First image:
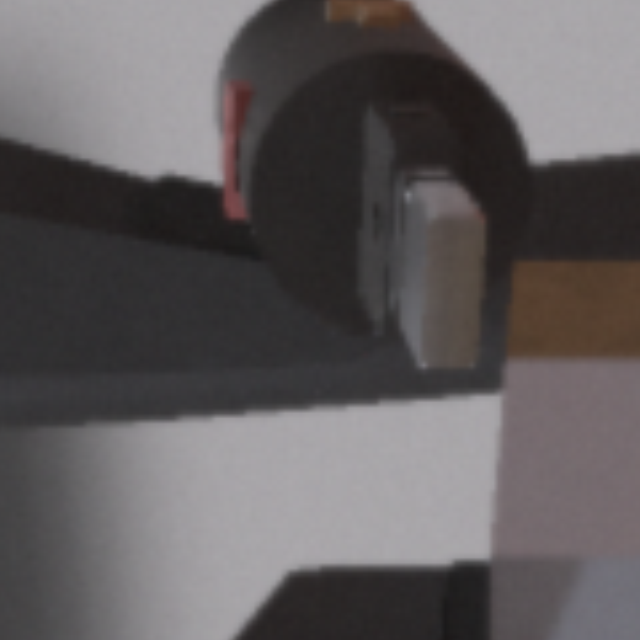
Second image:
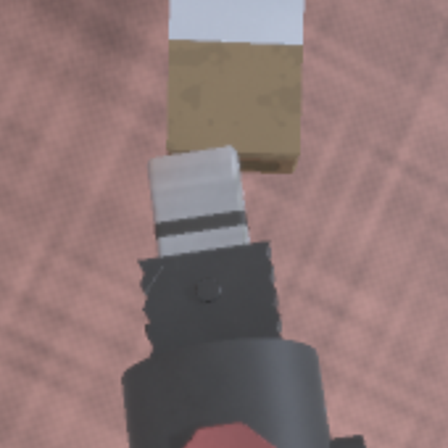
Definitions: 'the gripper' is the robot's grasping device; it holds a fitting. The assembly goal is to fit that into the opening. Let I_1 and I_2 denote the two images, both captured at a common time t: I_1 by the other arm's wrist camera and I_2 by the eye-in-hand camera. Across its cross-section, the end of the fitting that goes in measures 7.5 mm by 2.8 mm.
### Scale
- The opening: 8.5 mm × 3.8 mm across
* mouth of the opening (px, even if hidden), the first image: (589, 370)
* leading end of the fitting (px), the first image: (452, 293)
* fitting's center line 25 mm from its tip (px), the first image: (374, 163)
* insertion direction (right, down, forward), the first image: [0.02, 0.43, -0.90]
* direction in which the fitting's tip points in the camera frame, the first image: [0.26, 0.28, -0.92]
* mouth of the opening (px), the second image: (233, 165)
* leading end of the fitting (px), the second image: (192, 159)
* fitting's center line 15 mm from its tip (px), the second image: (215, 332)
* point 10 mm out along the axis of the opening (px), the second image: (230, 278)
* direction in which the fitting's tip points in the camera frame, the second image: [-0.14, -0.97, 0.21]
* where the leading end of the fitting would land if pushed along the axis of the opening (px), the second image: (192, 147)
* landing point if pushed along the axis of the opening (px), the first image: (451, 302)

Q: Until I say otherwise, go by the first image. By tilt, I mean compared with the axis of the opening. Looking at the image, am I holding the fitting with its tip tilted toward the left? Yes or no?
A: No

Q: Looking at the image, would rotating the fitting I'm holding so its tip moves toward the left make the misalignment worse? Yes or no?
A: No

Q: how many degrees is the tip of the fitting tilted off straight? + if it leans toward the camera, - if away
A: +10°

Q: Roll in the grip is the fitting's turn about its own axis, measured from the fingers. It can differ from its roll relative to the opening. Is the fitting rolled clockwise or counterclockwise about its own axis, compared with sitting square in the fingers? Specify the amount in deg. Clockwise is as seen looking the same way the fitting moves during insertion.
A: 4° counterclockwise

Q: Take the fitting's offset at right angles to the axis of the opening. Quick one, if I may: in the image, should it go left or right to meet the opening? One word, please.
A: right

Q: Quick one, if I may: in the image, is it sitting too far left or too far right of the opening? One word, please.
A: left

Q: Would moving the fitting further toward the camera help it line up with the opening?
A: No

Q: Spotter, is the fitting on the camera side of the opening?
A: Yes

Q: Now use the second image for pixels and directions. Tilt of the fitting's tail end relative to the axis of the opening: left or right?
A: right

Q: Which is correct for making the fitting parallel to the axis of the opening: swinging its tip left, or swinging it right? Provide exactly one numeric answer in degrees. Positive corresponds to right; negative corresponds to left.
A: 8
